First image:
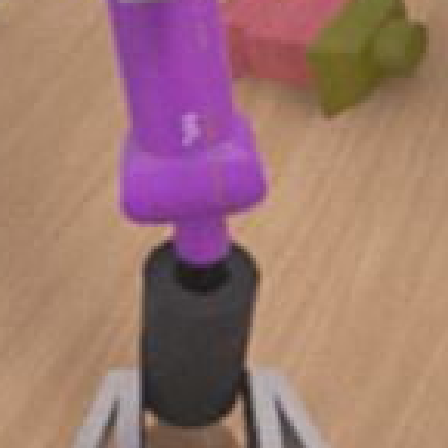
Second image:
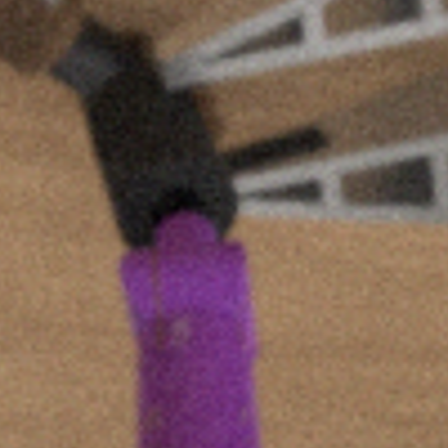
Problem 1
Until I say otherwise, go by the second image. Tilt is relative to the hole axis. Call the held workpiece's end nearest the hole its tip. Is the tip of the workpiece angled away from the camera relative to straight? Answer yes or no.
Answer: no

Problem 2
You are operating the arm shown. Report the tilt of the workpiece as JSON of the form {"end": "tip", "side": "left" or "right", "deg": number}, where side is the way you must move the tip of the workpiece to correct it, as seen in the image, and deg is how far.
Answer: {"end": "tip", "side": "left", "deg": 12}
